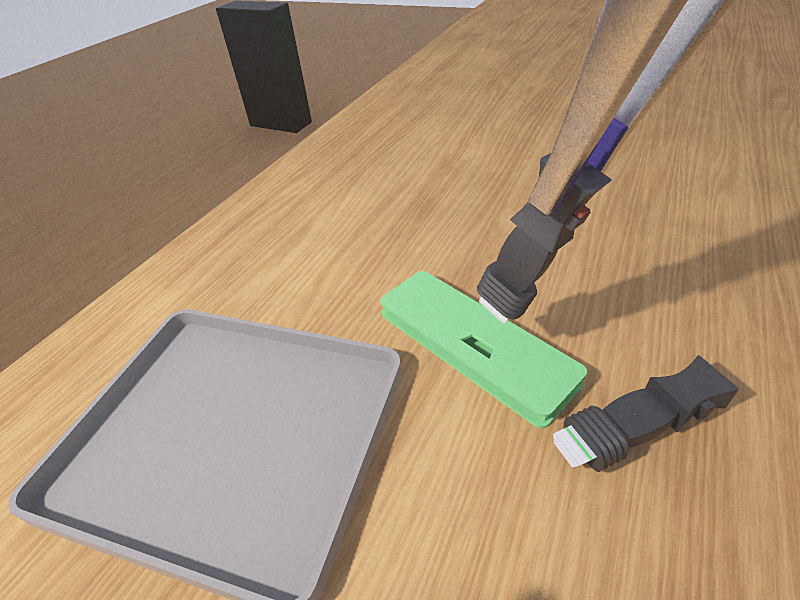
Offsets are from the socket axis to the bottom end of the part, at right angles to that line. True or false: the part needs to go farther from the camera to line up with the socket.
False

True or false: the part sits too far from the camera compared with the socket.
True

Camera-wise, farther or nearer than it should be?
Farther

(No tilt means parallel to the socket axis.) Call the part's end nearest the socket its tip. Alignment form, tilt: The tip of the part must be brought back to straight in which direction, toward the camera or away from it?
The tip must be brought back 5° toward the camera.

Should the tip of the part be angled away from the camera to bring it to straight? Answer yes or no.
no

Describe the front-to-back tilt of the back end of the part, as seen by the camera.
Leaning toward the camera

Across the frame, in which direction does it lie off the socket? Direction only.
right

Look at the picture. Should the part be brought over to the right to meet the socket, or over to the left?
left

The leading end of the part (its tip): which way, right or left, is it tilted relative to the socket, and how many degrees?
Left, 16°
